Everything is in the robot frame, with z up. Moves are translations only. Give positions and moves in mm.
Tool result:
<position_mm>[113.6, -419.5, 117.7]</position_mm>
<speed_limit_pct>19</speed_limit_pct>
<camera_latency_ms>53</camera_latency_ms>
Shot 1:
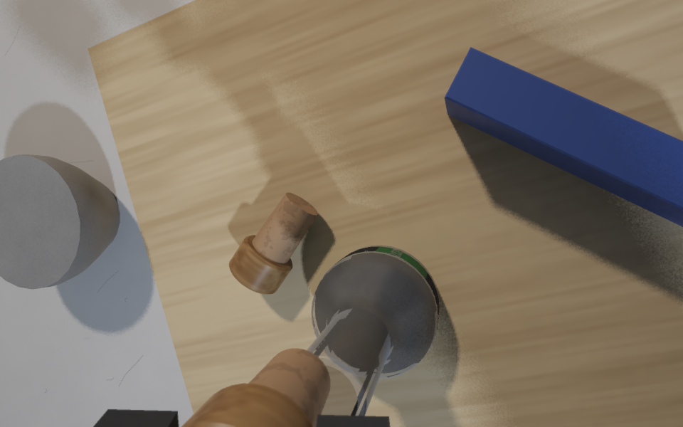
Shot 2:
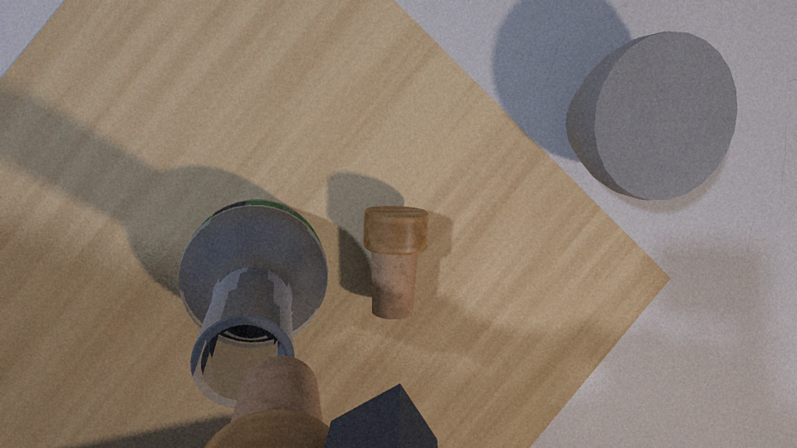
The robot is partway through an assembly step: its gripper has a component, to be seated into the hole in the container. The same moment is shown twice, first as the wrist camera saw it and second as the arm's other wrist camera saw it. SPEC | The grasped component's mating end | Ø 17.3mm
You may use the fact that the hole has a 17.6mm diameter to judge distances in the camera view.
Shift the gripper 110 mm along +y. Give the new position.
[113.6, -309.5, 117.7]

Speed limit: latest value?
19%

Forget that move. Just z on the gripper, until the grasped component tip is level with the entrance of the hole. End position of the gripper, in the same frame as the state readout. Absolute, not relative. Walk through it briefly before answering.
Now at [113.6, -419.5, 117.7]
Move by [0.0, 0.0, -6.7]
x: 113.6 + 0.0 = 113.6
y: -419.5 + 0.0 = -419.5
z: 117.7 - 6.7 = 111.0
Final answer: [113.6, -419.5, 111.0]
